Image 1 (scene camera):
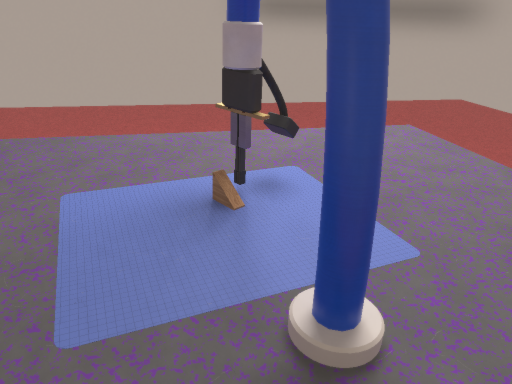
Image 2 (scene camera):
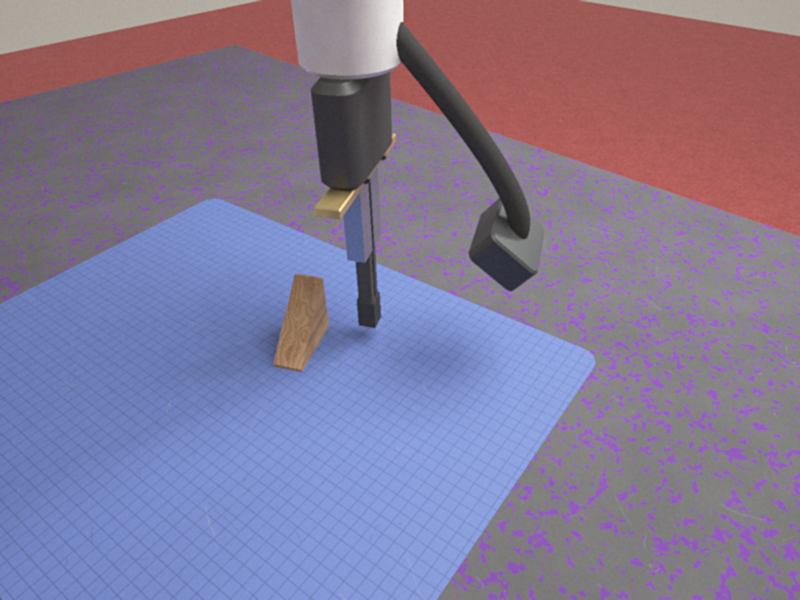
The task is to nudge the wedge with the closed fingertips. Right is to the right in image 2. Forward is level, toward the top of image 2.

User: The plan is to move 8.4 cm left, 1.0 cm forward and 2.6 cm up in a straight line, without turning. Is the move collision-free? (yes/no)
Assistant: no
